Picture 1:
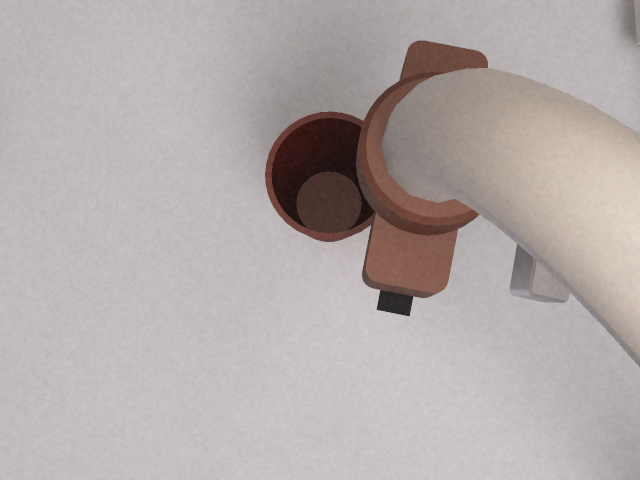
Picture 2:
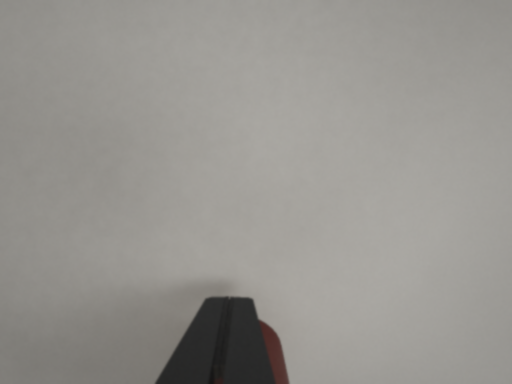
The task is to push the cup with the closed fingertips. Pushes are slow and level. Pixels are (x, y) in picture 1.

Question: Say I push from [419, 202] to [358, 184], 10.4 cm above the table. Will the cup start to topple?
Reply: Yes
